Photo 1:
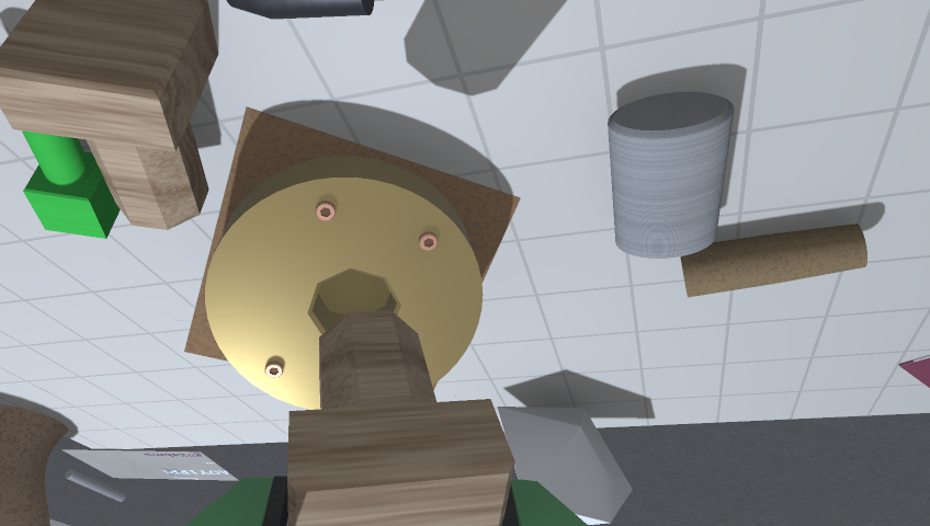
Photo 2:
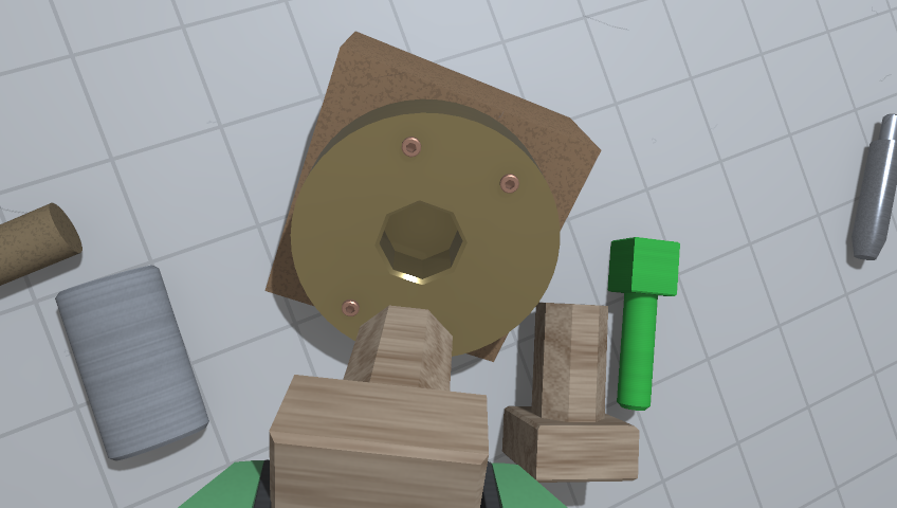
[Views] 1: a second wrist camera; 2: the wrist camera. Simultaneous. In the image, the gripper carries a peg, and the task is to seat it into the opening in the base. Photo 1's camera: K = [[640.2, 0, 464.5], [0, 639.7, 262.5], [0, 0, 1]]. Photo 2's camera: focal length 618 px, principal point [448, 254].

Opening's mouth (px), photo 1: [354, 309]
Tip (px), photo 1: [368, 351]
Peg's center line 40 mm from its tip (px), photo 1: [393, 514]
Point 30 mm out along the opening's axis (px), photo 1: [354, 384]
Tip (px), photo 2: [405, 347]
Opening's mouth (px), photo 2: [421, 243]
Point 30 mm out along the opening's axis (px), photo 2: [420, 303]
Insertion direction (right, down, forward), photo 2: [-0.04, -0.43, 0.90]
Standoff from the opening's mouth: 32.1 mm
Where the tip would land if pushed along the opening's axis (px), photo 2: [408, 276]
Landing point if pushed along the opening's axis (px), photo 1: [366, 275]

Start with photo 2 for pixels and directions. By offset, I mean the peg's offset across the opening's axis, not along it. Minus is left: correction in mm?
3.1 mm

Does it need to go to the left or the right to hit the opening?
right

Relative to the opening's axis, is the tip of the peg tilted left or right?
Right

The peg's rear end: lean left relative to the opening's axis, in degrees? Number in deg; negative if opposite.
4

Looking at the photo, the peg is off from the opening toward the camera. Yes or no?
No

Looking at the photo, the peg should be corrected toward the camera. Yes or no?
Yes

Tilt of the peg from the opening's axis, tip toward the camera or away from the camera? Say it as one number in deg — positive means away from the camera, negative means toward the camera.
1

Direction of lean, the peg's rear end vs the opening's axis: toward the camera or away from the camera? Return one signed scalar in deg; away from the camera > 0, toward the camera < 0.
-1
